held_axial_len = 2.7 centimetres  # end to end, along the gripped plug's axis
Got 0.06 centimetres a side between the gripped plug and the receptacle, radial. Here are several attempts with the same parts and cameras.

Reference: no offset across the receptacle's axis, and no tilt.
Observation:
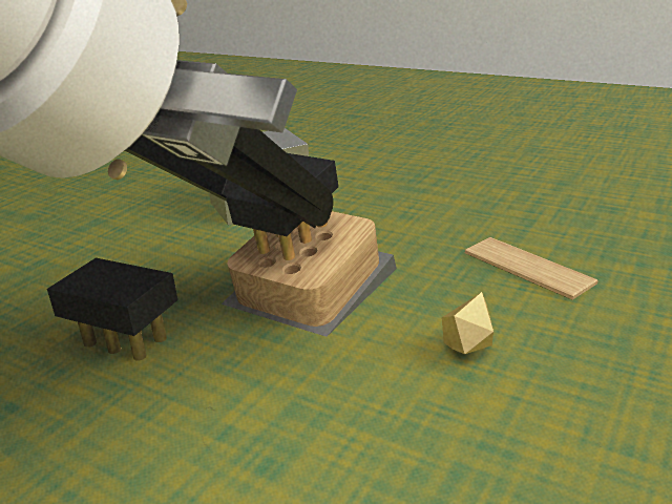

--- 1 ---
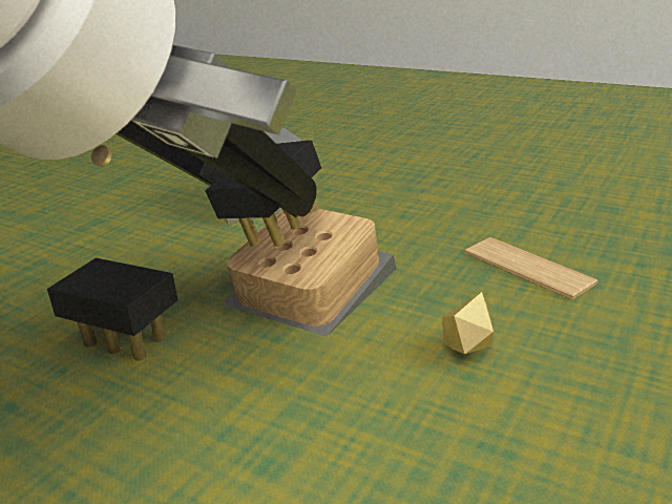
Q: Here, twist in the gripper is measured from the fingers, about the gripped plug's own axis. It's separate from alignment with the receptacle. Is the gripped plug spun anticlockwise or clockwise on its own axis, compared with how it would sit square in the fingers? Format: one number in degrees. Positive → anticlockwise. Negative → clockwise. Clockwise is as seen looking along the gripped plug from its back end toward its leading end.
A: +2

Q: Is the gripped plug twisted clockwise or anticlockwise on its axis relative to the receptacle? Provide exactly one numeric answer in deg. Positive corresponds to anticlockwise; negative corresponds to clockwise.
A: +2

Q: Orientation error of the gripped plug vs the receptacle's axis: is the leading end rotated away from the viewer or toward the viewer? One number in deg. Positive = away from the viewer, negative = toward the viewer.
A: -8

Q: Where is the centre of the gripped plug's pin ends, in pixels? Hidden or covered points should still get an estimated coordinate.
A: (284, 226)

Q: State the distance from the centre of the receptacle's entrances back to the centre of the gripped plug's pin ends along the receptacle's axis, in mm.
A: 13
